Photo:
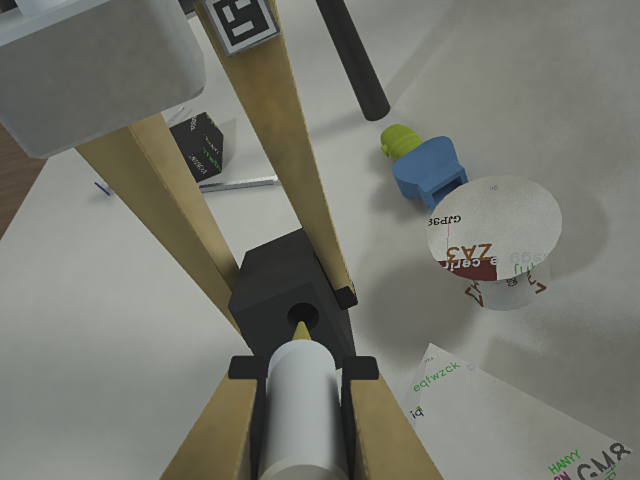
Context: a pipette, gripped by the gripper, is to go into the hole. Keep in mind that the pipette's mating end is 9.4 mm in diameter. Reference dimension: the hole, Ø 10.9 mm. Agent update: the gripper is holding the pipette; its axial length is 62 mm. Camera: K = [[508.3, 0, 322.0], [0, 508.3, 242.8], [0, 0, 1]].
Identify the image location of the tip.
(301, 324)
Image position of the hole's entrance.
(303, 317)
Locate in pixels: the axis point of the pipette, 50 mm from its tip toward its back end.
(303, 446)
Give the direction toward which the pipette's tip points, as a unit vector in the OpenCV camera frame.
[-0.05, -0.32, 0.95]
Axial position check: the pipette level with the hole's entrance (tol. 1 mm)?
no
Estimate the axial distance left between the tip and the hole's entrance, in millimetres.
25 mm
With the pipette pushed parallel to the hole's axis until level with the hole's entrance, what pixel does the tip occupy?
(302, 288)
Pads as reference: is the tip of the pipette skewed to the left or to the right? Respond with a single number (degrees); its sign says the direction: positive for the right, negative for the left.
-1.1
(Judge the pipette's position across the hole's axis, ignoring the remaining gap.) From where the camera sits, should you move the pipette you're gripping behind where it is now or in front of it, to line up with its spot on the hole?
Behind
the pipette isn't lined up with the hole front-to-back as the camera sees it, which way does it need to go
back, away from the camera
